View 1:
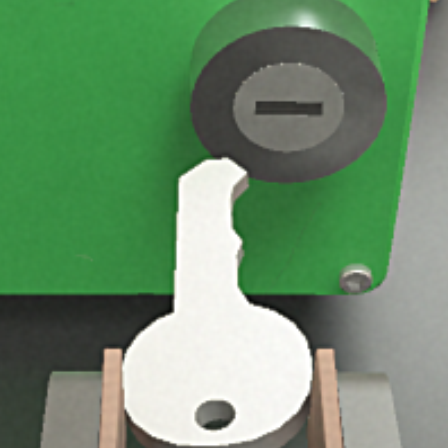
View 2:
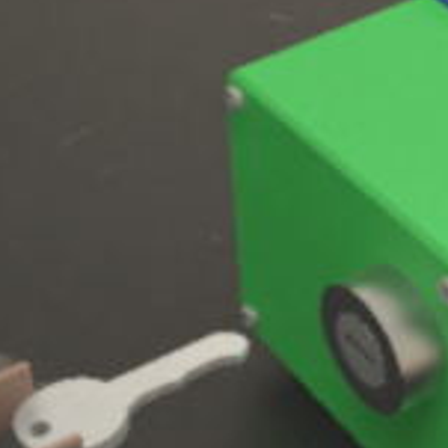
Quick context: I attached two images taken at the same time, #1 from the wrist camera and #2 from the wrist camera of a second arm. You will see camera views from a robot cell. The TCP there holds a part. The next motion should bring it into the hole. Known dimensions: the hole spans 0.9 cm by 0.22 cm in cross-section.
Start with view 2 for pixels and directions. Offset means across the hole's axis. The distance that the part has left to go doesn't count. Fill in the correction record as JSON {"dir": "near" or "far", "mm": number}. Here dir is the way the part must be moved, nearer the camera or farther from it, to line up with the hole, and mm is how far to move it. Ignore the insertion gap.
{"dir": "near", "mm": 2.9}
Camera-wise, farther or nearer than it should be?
Farther
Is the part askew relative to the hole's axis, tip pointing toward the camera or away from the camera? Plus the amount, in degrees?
0°
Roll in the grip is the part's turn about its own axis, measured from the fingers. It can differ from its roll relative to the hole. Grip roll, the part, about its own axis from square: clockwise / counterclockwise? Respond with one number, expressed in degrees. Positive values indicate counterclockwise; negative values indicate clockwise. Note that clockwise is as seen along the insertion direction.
+7
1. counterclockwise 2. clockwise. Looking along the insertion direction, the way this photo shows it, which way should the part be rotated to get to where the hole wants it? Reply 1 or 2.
2
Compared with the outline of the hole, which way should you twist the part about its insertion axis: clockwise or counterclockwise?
Twist it clockwise.
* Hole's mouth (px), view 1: (288,108)
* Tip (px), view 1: (217,166)
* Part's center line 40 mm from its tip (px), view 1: (216,421)
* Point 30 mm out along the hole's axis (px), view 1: (303,259)
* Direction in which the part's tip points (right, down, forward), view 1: [0.02, -0.79, 0.61]
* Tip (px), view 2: (245,342)
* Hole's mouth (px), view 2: (360,350)
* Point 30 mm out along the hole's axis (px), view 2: (220,420)
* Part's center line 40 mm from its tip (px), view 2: (44,434)
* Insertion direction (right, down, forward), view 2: [0.85, -0.37, 0.38]
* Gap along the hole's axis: 18.4 mm
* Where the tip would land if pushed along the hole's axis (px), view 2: (329,302)
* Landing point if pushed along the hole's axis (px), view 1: (215,80)
